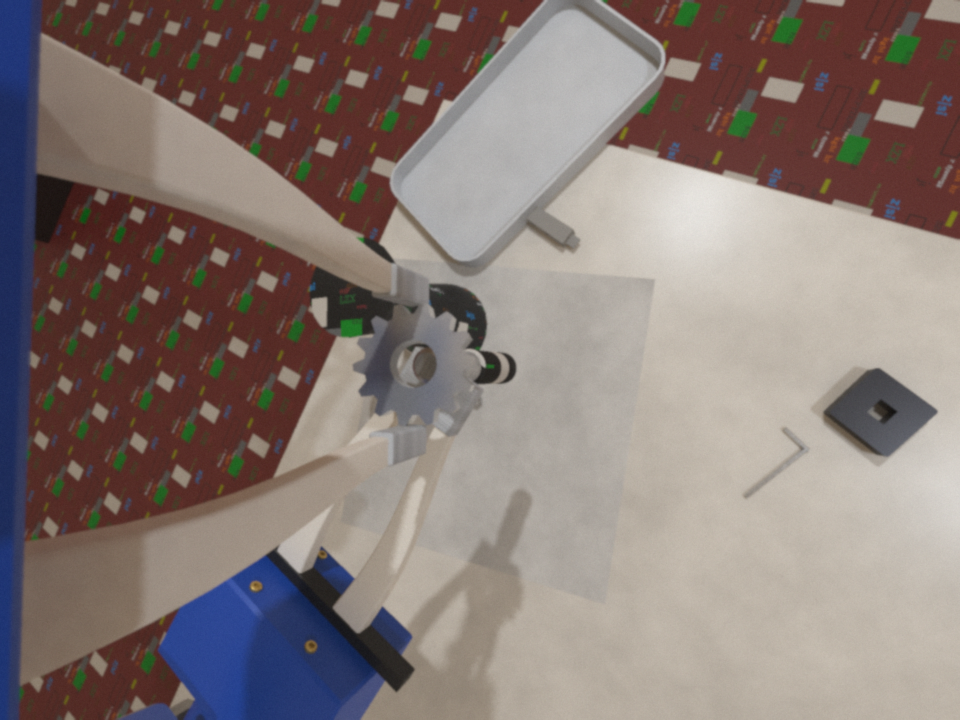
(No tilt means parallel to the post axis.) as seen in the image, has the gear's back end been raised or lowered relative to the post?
it's been raised.
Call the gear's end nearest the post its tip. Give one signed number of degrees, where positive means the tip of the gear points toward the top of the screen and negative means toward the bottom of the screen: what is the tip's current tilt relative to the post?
-3
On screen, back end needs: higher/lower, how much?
Lower, 3°
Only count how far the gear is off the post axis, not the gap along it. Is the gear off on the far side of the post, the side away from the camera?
No
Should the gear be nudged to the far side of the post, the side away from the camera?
Yes
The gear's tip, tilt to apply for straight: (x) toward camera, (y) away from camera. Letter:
x
